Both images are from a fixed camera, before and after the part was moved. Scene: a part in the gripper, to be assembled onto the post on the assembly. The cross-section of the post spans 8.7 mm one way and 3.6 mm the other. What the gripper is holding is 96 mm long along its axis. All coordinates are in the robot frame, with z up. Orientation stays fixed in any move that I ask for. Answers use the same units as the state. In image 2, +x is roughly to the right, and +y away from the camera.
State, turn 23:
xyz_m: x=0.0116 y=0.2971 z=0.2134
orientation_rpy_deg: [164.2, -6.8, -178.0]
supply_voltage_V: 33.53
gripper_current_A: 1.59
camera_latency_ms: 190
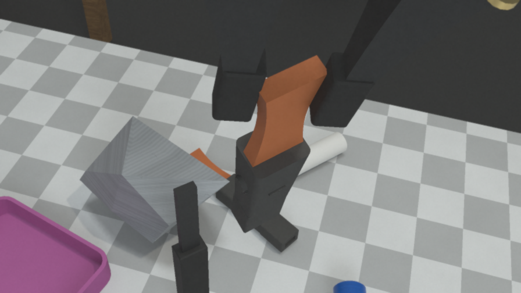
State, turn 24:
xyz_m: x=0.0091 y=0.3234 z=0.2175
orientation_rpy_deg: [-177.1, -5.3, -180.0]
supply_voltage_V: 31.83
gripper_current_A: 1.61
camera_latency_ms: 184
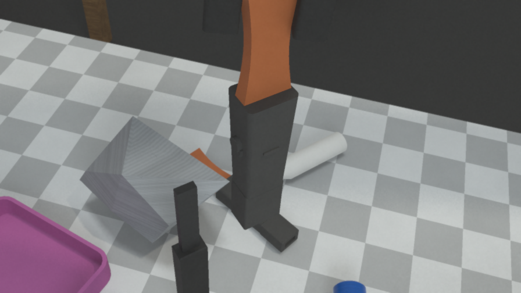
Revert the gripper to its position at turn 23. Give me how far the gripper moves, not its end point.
x=0.0025 y=-0.0263 z=-0.0041

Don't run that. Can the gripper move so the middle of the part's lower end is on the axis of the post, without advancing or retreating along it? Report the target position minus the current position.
x=-0.0268 y=0.0156 z=0.0000
